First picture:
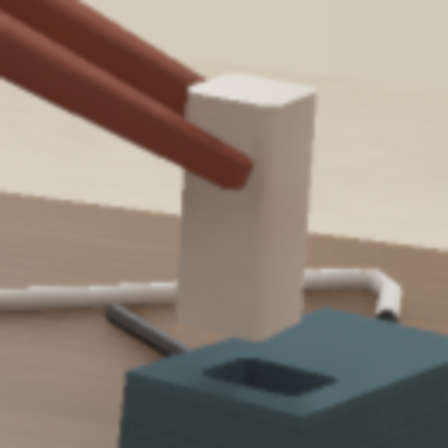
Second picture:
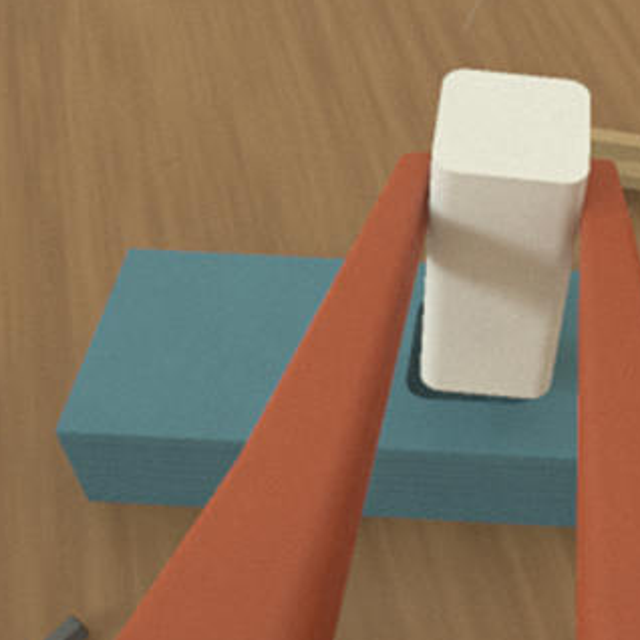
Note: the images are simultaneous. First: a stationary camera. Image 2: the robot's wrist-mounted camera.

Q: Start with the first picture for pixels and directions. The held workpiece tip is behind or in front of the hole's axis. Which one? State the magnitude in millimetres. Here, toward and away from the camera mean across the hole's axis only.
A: 0 mm

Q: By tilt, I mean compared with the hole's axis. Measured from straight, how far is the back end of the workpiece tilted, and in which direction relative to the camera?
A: 5°, toward the camera

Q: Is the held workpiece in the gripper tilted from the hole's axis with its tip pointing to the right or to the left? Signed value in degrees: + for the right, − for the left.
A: 2

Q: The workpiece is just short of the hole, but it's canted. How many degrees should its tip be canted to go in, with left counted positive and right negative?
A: +2°

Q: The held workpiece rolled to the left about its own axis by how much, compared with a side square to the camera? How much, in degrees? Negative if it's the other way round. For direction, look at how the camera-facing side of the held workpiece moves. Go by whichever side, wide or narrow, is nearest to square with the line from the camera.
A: 27

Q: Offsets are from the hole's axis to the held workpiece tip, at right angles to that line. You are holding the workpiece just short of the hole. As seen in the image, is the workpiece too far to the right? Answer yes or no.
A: No

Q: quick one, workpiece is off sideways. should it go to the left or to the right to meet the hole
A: to the right

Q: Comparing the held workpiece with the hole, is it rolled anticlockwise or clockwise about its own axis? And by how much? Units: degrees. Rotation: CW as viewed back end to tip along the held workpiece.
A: anticlockwise, 1°

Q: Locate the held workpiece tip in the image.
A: (237, 319)

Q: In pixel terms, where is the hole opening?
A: (269, 376)

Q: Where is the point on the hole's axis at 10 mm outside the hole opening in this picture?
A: (275, 321)

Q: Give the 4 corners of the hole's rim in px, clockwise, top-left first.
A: (193, 373), (247, 355), (344, 379), (293, 398)

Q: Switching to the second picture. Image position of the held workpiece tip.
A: (489, 341)

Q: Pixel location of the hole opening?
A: (476, 347)

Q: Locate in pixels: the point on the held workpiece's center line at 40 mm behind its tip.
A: (512, 135)

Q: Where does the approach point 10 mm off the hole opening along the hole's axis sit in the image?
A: (474, 305)

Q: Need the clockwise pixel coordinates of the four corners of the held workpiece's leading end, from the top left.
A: (432, 287), (553, 298), (549, 399), (418, 388)

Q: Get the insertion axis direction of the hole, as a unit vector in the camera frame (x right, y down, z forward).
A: [-0.02, 0.71, 0.70]

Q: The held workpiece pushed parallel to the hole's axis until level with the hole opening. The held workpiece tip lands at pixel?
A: (490, 381)

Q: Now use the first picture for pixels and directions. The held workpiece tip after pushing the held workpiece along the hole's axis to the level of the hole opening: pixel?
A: (232, 371)
